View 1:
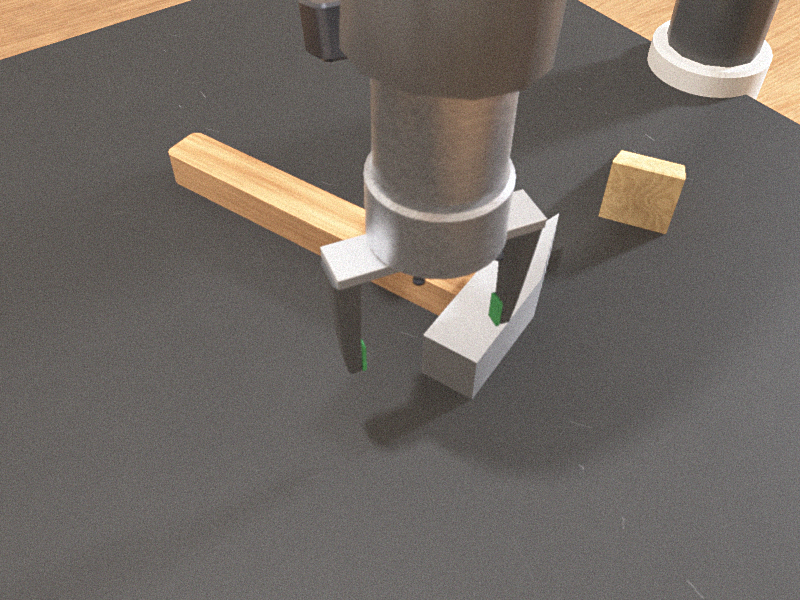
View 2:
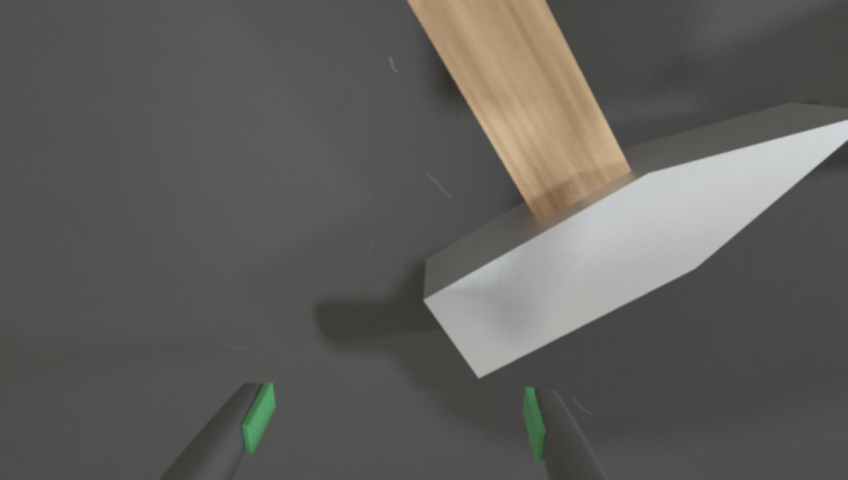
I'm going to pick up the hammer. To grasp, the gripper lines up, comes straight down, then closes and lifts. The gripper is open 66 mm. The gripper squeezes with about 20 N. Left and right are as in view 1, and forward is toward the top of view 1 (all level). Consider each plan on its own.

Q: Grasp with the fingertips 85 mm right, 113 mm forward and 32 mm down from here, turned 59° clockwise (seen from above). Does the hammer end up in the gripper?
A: No.

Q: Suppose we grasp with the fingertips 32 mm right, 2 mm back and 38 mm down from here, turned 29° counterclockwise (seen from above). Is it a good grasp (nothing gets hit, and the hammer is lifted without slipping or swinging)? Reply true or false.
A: false
